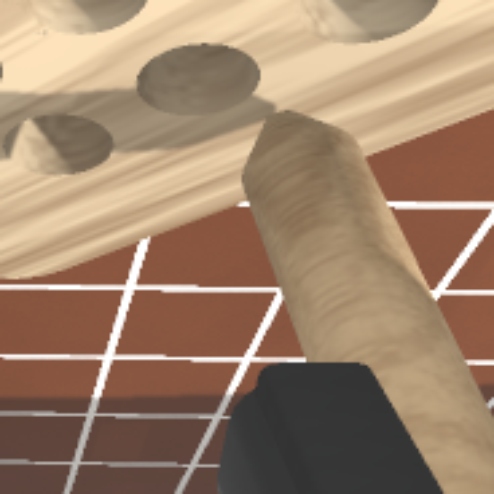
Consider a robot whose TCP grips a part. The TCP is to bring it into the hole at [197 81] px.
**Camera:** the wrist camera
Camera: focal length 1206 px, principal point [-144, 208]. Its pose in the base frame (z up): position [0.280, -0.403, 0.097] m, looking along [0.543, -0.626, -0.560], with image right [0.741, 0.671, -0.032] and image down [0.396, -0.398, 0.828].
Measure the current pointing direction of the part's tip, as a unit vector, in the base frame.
[0.14, -0.20, -0.97]
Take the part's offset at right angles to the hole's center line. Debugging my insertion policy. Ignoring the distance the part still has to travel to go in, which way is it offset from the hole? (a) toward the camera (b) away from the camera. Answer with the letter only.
b
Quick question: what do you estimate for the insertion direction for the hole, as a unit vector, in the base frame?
[0.00, 0.08, -1.00]
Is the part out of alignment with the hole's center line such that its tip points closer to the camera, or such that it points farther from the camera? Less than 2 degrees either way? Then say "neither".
Farther
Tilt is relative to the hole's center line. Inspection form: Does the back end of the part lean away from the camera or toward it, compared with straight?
The back end leans 15° toward the camera.
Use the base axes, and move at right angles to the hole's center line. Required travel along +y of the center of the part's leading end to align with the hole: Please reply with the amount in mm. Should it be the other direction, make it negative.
-3
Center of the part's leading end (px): [282, 126]
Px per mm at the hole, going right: 11.3
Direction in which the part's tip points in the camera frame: [0.00, -0.67, 0.74]
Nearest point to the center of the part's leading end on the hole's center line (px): [198, 100]
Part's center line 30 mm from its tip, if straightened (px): [316, 432]
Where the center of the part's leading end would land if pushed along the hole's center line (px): [280, 107]
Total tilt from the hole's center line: 18 degrees
